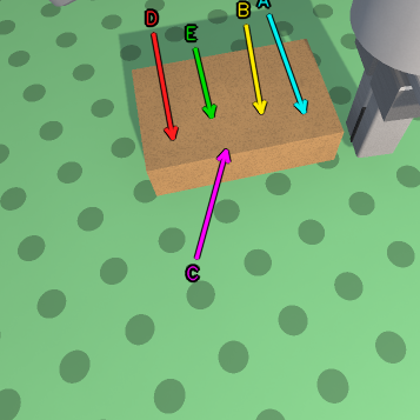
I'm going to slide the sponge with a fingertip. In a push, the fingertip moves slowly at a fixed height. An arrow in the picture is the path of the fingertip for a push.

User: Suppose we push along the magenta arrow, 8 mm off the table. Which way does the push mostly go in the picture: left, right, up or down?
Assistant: up

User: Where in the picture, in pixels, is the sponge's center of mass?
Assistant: (233, 115)

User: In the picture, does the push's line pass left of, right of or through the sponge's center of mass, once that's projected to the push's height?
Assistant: Through it

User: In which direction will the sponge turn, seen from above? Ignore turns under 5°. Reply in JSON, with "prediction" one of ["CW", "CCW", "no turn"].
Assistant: {"prediction": "no turn"}
